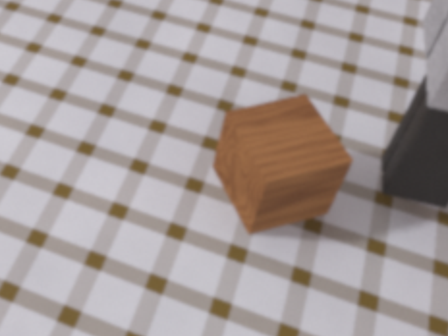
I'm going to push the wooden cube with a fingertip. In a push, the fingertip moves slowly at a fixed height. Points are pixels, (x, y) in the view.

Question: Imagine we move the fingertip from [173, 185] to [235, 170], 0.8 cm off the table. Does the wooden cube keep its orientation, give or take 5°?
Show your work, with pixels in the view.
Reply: In the view, it goes mostly right.
The center of mass is at [277, 163]. Projected to the push's height, it's at [272, 176].
The push's line passes above the center of mass.
Pushing right, above the center of mass, turns it clockwise.
Answer: No
